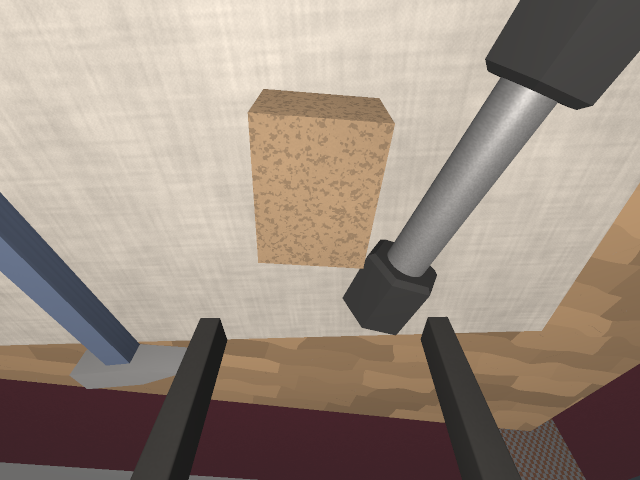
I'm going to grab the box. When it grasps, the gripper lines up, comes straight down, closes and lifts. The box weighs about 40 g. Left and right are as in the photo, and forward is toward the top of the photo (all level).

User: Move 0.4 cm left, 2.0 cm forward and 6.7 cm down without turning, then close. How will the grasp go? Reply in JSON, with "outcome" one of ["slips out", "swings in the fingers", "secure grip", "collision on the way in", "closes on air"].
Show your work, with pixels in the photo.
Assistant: Open fingertips: (241, 190) and (387, 188)
Their height above the table: 2.2 cm
Way in: clear.
The fingers overlap it by 1.7 cm from their tips.
Width at the pads: 5.5 cm
Once gripped, the pads press on it about 5° from head-on.
Weight: about 40 g
Center of mass: (316, 184), 0.2 cm horizontally from the middle of where it's gripped
The pads can hold that.
Answer: {"outcome": "secure grip"}

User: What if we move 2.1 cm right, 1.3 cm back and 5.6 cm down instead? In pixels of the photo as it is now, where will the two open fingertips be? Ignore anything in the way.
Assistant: (294, 254) and (430, 253)

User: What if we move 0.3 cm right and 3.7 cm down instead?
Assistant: (252, 260) and (409, 259)

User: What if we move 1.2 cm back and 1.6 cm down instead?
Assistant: (239, 313) and (407, 312)

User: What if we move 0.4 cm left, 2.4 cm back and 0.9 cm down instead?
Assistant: (230, 345) and (397, 344)

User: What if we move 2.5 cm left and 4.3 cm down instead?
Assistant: (195, 252) and (347, 251)

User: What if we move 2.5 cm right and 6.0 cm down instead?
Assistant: (301, 231) and (440, 230)

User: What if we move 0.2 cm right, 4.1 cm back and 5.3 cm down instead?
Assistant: (264, 294) and (388, 293)

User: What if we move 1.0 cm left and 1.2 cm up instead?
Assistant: (184, 361) and (403, 360)
